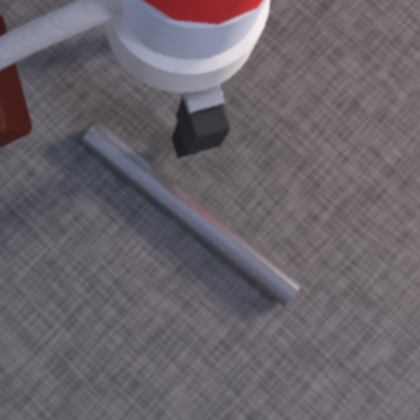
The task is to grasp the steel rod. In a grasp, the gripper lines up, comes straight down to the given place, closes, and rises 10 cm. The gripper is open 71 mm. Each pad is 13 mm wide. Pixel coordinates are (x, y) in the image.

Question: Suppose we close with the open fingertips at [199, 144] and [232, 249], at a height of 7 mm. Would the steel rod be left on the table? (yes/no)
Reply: yes
